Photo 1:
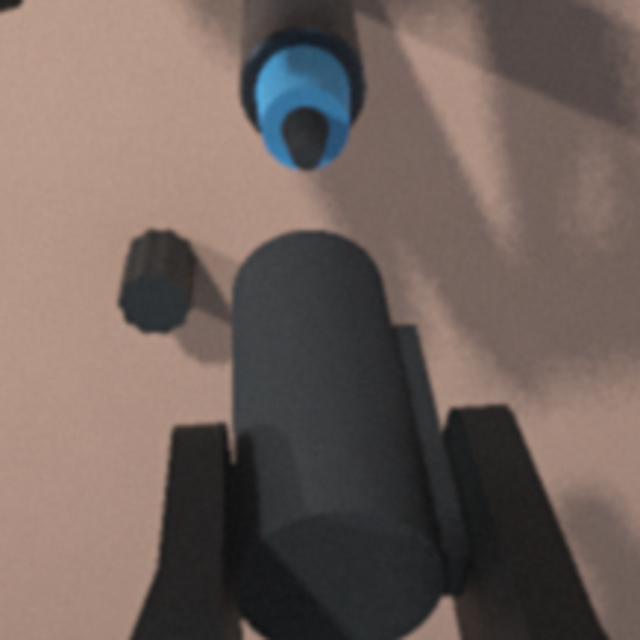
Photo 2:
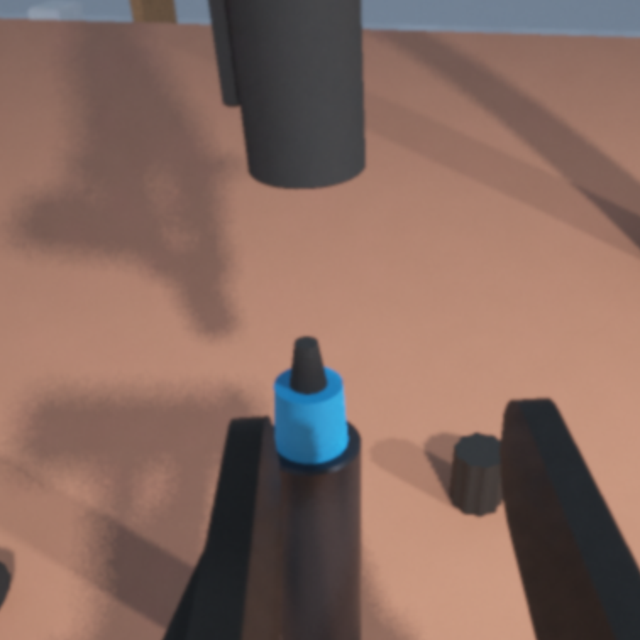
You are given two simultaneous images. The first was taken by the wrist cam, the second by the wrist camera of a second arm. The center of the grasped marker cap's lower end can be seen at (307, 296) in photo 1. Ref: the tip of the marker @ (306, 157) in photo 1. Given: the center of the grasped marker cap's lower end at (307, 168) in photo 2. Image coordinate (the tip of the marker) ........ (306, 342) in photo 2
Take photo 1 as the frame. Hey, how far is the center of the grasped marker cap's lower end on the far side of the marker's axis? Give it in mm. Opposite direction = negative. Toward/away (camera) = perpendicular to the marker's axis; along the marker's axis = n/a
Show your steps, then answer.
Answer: Photo 1: leading end at (307, 296), marker at (306, 157)
Photo 2: leading end at (307, 168), marker at (306, 342)
Let g be the gap along the axis, d the offset away from photo 1's camera, and s the offset to the right in photo 1
s ≈ -0.9 mm
In photo 1 it looks 15.6 mm out along the axis: 0.44 g + 0.9 d + 0.01 s = 15.6
In photo 2 it looks 26.1 mm out along the axis: 0.85 g + 0.51 d + 0.11 s = 26.1
Solving: g = 28.9 mm, d = 3.2 mm
Final answer: 3.2
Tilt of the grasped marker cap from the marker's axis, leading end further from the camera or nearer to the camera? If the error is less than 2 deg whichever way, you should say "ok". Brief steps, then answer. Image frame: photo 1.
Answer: Leading end at (307, 296)
30 mm back along its center line: (326, 466)
If it were straight, that would be at (316, 470)
The difference has a component of 3.0 px nearer to the camera
At about 7.89 px/mm, that's 3.0 / 7.89 = 0.4 mm
Its back end leans asin(0.4 / 30) = 1° that way, so its leading end points further from the camera
Final answer: ok
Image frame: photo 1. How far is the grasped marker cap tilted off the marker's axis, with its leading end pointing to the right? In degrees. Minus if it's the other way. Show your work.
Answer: Leading end at (307, 296)
30 mm back along its center line: (326, 466)
If it were straight, that would be at (316, 470)
The difference has a component of 10.2 px to the right
At about 10.54 px/mm, that's 10.2 / 10.54 = 1.0 mm
Its back end leans asin(1.0 / 30) = 2° that way, so its leading end points to the left
Final answer: -2
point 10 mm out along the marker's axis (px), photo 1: (309, 193)
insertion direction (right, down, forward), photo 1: [-0.02, -0.65, 0.76]
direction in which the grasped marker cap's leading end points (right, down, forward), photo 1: [-0.06, -0.63, 0.77]
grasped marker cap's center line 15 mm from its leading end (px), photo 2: (298, 60)
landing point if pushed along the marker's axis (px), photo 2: (314, 332)
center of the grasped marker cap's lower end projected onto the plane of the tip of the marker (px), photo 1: (301, 180)
